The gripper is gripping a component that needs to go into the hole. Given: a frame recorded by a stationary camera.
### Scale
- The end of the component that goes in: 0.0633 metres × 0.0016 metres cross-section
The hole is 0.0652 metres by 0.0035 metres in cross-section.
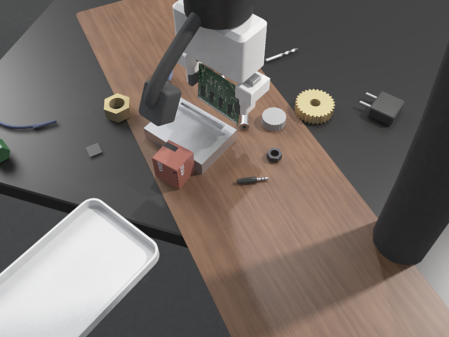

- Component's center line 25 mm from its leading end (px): [218, 96]
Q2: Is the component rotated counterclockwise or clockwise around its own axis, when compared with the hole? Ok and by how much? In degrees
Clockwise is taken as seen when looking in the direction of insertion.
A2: 2.3° clockwise
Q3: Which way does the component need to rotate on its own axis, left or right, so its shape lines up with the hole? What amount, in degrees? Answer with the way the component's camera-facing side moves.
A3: 2.3° right
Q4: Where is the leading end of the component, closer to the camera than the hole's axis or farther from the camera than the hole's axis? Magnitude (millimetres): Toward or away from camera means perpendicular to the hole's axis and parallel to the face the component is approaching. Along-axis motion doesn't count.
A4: 6.6 mm closer
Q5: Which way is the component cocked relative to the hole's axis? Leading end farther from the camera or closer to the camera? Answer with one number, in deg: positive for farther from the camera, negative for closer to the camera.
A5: 0.8
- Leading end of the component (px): [217, 110]
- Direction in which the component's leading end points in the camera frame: [-0.07, 0.59, 0.81]
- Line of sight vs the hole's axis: 43.3°
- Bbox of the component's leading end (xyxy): [198, 97, 237, 124]
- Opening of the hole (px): [200, 114]
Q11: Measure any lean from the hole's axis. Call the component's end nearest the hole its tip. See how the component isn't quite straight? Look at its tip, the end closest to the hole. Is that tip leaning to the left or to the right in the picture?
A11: Left
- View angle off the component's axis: 43.1°
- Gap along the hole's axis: 12.1 mm
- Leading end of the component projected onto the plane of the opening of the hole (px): [217, 117]
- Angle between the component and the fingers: 4.3°
